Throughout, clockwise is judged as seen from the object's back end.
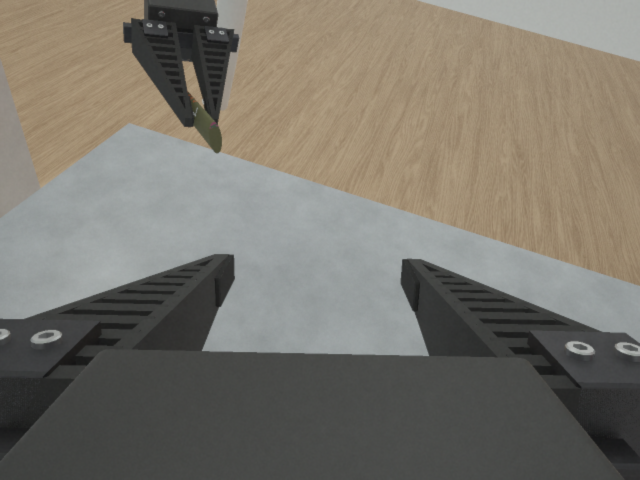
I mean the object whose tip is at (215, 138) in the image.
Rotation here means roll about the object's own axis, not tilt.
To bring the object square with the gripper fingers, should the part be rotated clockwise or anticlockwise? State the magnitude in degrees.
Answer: Anticlockwise, 10 degrees
